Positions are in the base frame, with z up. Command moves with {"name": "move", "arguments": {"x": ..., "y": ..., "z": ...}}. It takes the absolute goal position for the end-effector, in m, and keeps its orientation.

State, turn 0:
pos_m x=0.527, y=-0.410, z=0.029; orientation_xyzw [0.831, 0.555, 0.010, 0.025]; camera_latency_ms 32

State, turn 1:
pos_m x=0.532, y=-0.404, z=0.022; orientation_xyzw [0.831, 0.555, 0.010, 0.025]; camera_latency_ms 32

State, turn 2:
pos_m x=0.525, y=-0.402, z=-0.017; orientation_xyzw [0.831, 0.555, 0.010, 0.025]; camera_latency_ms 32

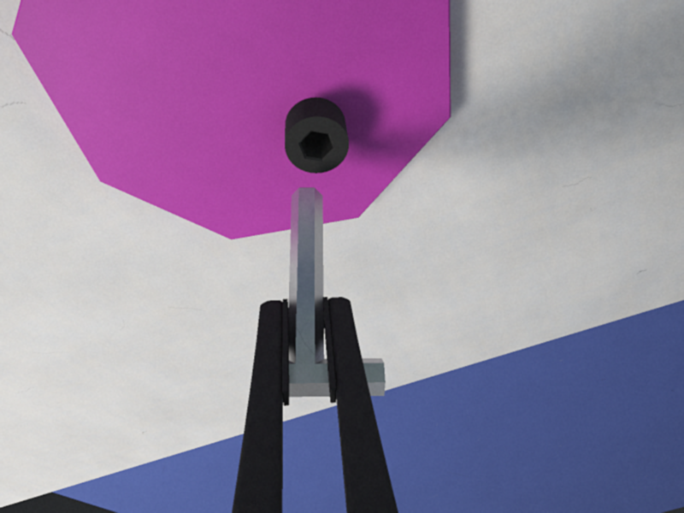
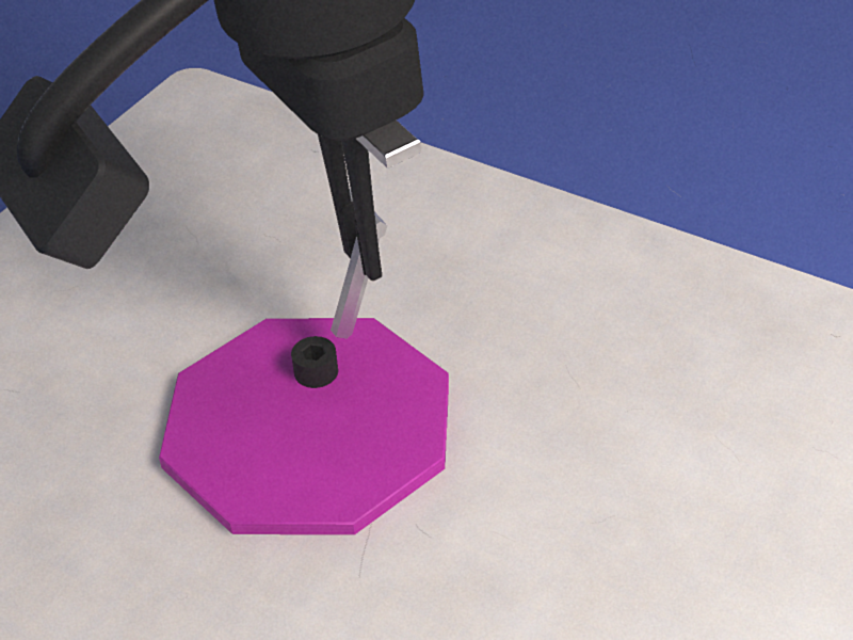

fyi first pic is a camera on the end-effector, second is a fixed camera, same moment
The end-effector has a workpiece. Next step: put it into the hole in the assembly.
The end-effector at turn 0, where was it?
x=0.527, y=-0.410, z=0.029
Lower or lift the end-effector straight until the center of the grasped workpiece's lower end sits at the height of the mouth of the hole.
{"name": "move", "arguments": {"x": 0.525, "y": -0.402, "z": -0.024}}
